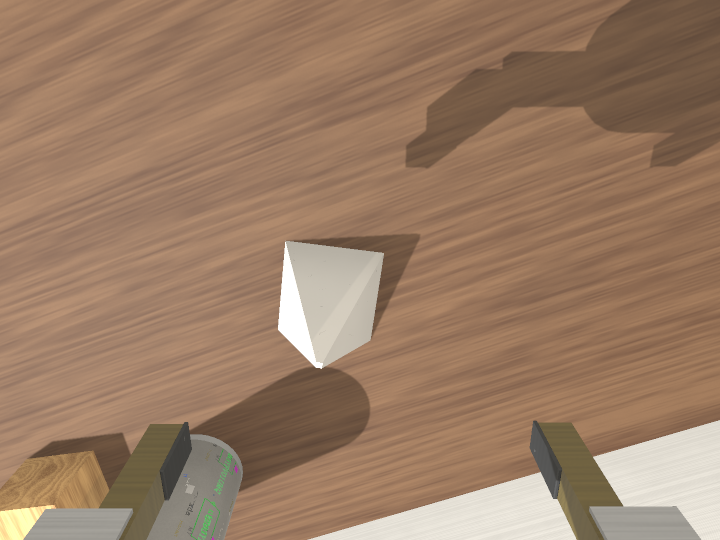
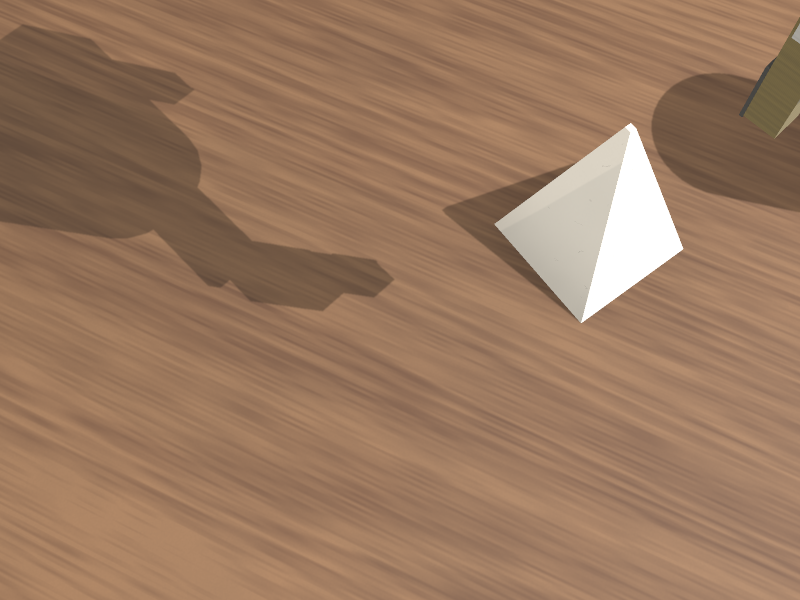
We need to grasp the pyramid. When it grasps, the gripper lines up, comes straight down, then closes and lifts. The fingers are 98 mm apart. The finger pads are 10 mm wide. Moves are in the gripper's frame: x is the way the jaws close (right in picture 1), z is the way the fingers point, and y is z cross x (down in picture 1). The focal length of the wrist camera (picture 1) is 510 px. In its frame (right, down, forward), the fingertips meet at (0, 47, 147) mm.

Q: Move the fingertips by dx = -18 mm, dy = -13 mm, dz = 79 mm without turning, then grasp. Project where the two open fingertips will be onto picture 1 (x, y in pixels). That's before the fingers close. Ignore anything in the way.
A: (201, 289) and (432, 289)

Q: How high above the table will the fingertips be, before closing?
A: 55 mm

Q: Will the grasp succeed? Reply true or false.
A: false
